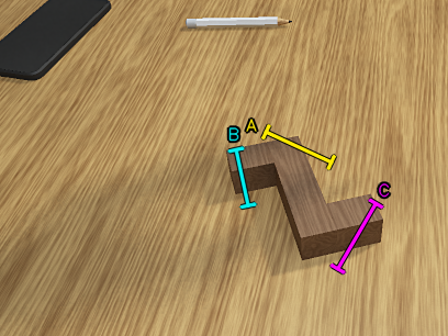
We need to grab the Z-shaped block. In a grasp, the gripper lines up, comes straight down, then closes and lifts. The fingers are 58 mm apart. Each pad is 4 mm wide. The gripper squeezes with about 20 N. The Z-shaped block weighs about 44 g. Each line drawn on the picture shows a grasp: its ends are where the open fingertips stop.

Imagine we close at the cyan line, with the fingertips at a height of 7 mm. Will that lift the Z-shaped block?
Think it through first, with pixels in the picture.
Open fingertips: [236, 149] and [248, 205]
Way in: clear.
The fingers overlap it by 14 mm from their tips.
Width at the pads: 22 mm
Once gripped, the pads press on it head-on.
Weight: about 44 g
Center of mass: [299, 194], 49 mm horizontally from the middle of where it's gripped
The pads can hold that.
Answer: Yes.
